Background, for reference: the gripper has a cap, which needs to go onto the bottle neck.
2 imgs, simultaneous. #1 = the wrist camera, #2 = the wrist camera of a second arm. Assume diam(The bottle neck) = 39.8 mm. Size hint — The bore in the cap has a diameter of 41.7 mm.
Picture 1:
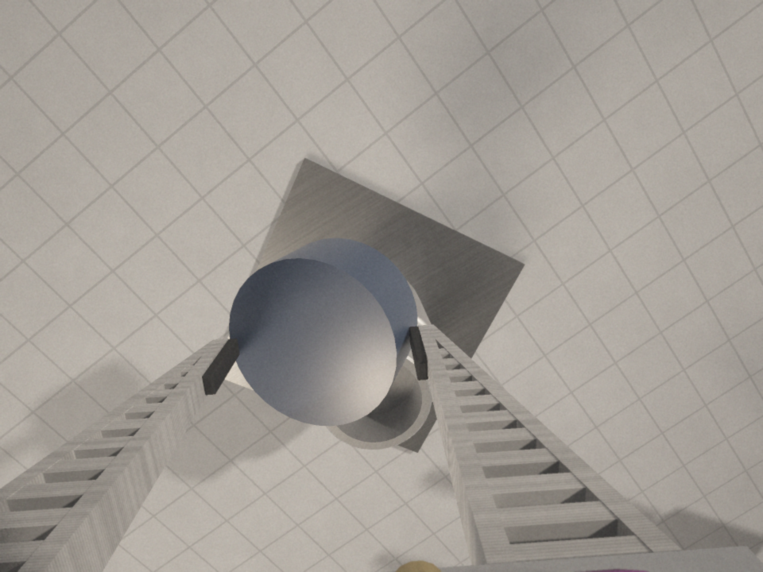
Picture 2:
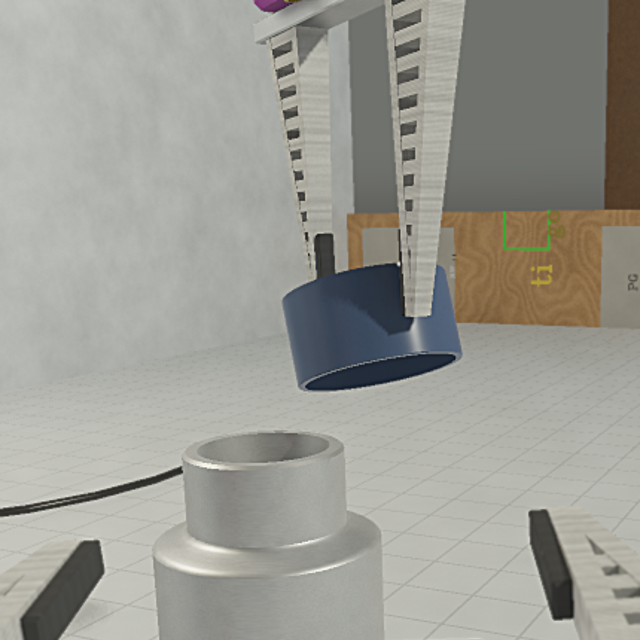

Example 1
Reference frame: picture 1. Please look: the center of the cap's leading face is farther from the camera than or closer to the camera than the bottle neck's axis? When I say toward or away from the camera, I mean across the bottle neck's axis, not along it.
Closer

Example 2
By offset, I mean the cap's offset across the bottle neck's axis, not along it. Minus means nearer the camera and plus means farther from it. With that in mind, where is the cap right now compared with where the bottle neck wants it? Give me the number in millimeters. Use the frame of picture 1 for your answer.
-37.8 mm

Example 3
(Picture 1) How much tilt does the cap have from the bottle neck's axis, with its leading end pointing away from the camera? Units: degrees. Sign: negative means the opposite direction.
-1

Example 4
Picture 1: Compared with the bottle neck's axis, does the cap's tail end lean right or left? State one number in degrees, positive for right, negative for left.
-20

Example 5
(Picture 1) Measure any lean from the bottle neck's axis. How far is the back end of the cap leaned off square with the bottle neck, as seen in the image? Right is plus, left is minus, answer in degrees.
-20°
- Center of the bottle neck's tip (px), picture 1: x=375, y=401
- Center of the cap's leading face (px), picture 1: x=342, y=313
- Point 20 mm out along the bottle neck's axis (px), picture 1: x=378, y=435
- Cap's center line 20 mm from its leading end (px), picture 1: x=314, y=340
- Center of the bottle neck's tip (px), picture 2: x=263, y=446
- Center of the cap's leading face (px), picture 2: x=381, y=372
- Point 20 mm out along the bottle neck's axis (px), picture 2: x=259, y=367
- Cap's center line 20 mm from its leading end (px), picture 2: x=366, y=301
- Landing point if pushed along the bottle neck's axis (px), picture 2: x=382, y=422
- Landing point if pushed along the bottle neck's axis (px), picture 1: x=342, y=298

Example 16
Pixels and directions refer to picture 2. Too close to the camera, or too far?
Too far.

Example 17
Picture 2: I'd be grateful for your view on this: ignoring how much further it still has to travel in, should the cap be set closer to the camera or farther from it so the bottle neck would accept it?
closer
